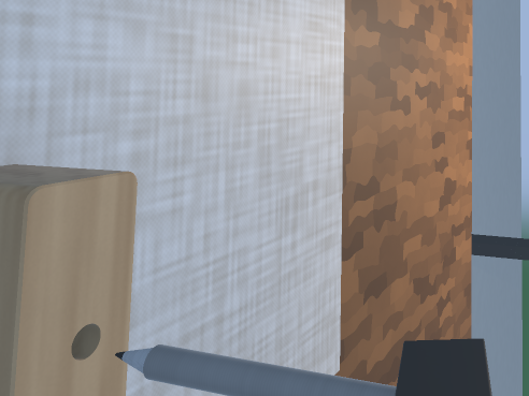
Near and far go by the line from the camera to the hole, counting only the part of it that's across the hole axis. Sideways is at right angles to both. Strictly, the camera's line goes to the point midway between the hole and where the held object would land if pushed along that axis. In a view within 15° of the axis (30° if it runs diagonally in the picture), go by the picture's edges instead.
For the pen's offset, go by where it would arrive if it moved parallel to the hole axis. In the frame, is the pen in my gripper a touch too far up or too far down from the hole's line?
down
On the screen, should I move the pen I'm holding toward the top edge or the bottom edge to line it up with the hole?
top
